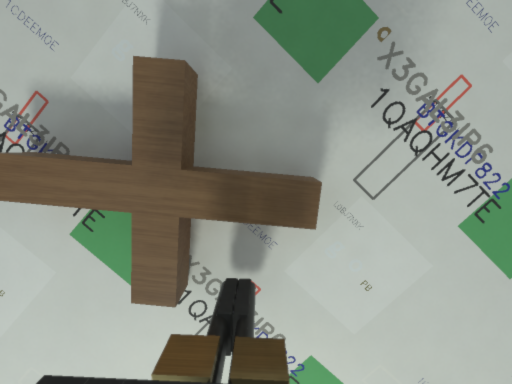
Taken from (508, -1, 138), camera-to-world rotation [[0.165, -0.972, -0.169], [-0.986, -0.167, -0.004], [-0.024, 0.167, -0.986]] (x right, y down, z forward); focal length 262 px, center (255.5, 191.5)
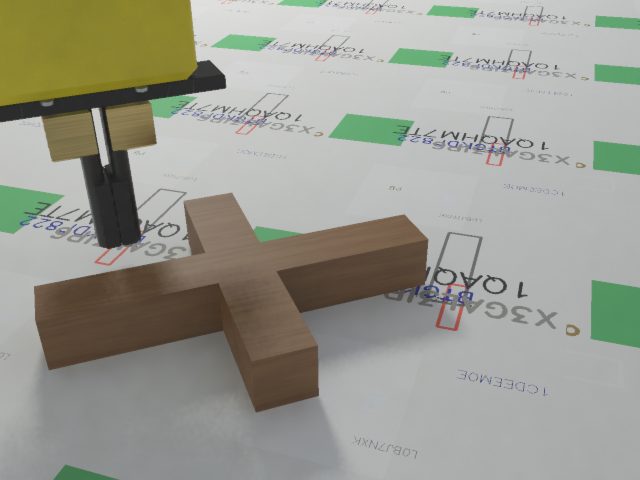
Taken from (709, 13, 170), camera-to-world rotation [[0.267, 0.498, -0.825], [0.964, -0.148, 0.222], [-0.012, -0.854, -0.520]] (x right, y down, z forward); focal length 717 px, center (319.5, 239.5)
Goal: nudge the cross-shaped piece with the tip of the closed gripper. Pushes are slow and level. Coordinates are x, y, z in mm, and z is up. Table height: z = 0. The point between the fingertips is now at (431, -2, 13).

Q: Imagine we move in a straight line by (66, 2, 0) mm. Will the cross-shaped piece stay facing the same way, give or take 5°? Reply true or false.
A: false
